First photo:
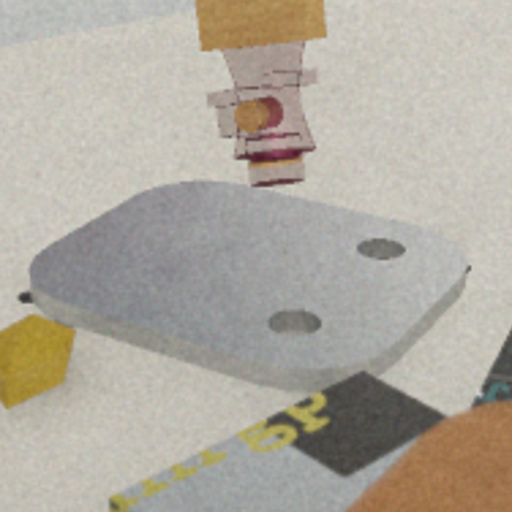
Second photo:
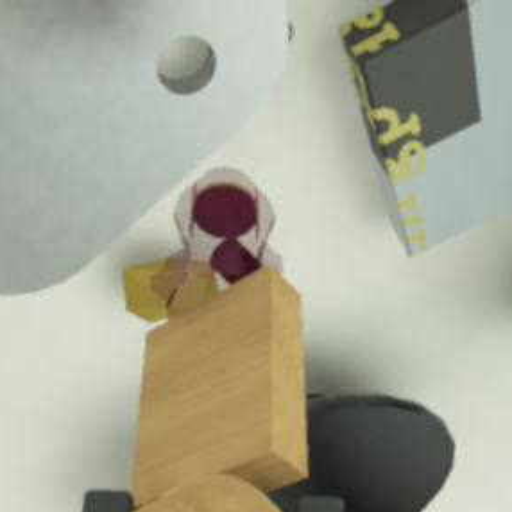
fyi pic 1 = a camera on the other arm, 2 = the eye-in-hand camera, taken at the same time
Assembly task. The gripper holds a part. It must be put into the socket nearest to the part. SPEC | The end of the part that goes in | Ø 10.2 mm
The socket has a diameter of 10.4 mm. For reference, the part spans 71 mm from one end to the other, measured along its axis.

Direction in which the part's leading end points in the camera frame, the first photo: [0.11, 0.97, 0.20]
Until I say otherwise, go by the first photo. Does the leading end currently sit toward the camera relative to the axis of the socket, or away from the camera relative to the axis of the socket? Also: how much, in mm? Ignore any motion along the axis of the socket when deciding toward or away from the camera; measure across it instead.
0 mm
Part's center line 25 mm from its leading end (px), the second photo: (221, 315)
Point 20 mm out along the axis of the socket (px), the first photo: (296, 228)
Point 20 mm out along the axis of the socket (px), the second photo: (219, 138)
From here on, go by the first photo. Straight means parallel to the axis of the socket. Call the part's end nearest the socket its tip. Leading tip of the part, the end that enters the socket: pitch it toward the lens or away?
Away
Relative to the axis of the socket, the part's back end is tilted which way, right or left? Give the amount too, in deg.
7° left
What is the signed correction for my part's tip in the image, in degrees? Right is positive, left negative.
-7°
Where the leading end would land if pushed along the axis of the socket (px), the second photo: (178, 84)
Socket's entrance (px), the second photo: (186, 66)
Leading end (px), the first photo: (278, 182)
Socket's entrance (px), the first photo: (294, 322)
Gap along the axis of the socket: 29 mm
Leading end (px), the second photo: (225, 194)
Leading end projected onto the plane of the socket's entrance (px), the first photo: (276, 321)
